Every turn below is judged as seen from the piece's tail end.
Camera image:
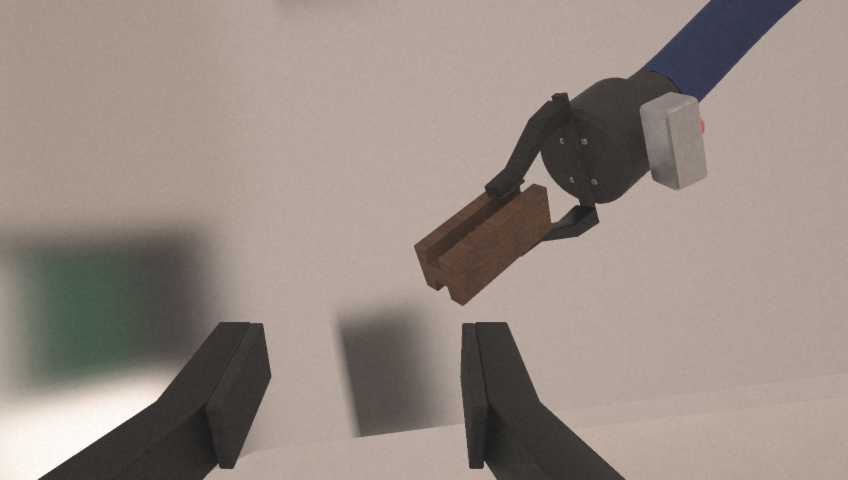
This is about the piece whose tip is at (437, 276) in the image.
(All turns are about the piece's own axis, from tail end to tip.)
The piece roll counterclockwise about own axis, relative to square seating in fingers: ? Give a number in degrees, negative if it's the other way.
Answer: 10

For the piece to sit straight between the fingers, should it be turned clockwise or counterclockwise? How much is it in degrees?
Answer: 10° clockwise
